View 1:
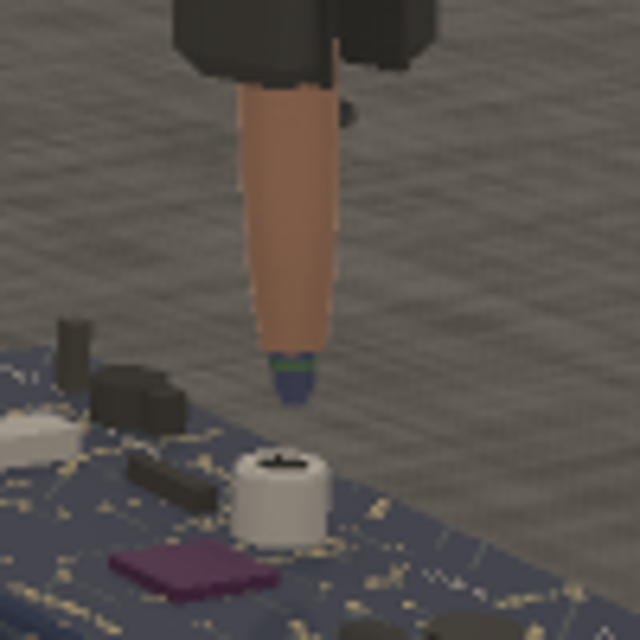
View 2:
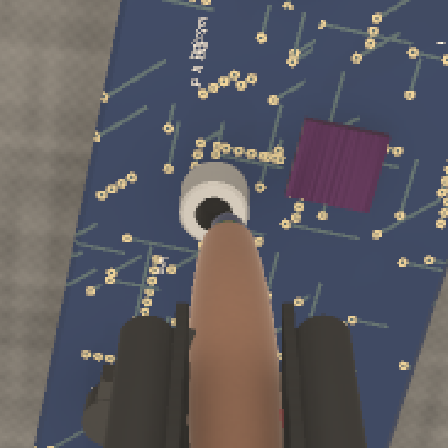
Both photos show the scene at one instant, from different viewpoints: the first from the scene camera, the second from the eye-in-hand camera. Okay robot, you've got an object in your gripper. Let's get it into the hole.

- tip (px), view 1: (294, 404)
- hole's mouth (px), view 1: (282, 463)
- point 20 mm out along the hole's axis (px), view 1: (297, 216)
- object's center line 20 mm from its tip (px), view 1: (289, 152)
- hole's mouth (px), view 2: (213, 214)
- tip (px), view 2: (227, 220)
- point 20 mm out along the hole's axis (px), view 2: (210, 310)
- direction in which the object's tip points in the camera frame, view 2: [-0.03, -0.45, 0.89]
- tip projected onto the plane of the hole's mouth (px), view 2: (227, 196)
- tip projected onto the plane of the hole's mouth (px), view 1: (290, 473)
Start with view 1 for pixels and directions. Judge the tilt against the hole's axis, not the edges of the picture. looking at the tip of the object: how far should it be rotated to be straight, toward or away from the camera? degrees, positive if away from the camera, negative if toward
+1.8°
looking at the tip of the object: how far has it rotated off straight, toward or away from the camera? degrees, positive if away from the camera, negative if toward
-1.8°
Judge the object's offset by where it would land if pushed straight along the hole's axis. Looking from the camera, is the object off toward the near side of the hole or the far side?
Near side
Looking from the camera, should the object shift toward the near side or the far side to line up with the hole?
Far side
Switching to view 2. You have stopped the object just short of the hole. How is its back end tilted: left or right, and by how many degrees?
Right, 1.6°
